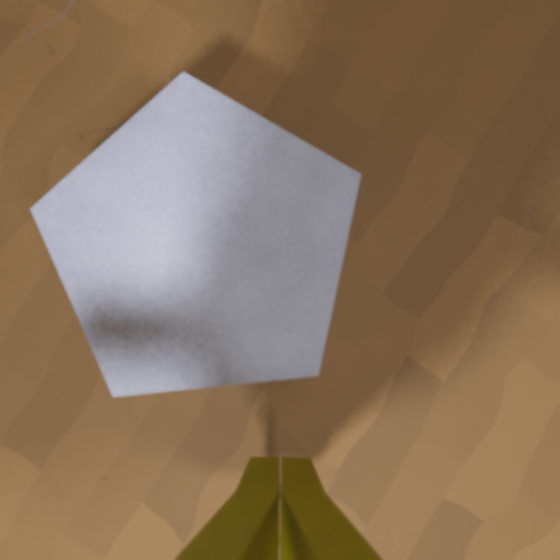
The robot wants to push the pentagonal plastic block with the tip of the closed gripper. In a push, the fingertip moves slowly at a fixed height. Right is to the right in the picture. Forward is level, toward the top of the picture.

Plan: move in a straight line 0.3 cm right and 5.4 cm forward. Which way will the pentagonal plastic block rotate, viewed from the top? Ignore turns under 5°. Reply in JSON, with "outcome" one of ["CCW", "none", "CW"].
{"outcome": "CCW"}

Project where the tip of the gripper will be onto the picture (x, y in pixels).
(293, 262)

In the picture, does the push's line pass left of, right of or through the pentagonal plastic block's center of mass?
Right of it

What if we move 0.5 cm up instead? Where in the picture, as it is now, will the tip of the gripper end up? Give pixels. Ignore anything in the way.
(280, 500)

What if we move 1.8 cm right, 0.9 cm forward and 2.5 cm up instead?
(376, 491)

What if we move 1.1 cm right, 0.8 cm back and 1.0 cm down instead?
(322, 508)
